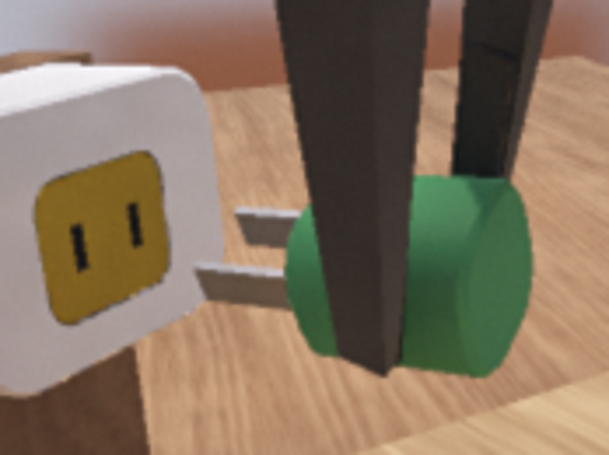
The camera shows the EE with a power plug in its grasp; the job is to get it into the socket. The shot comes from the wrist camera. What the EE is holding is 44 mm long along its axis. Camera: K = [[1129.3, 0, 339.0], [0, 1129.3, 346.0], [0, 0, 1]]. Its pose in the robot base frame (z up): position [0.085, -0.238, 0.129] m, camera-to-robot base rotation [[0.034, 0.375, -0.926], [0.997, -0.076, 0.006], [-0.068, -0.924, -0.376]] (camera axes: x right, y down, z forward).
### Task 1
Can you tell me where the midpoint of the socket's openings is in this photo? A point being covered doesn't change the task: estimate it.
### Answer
(108, 236)
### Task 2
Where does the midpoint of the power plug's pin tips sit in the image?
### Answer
(220, 252)
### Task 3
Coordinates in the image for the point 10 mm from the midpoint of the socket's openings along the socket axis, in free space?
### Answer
(156, 242)
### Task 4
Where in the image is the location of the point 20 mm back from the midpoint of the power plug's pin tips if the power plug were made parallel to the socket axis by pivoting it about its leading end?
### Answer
(335, 267)
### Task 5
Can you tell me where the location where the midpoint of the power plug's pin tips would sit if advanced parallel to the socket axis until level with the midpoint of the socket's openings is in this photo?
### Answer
(108, 238)
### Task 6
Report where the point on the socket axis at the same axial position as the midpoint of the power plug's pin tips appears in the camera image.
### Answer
(220, 250)
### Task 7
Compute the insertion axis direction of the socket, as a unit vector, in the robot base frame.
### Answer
[-0.56, -0.83, 0.00]
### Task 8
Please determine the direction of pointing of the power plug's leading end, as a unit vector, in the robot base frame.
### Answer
[-0.50, -0.87, 0.00]
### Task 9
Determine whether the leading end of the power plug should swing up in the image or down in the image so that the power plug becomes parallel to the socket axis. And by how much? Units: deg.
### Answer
1.5 degrees up
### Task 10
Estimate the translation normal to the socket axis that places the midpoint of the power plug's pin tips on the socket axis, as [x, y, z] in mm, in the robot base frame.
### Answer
[0.0, 0.0, 0.3]
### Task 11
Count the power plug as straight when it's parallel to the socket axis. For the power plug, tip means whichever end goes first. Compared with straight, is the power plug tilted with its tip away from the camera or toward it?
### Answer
It's tilted with its tip toward the camera.
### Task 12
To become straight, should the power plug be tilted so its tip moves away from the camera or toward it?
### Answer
It should be tilted so its tip moves away from the camera.
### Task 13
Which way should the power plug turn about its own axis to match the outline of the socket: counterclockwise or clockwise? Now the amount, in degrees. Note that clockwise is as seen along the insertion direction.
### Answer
22.2 degrees clockwise
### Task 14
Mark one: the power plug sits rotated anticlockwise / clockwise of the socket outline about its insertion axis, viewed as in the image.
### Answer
anticlockwise
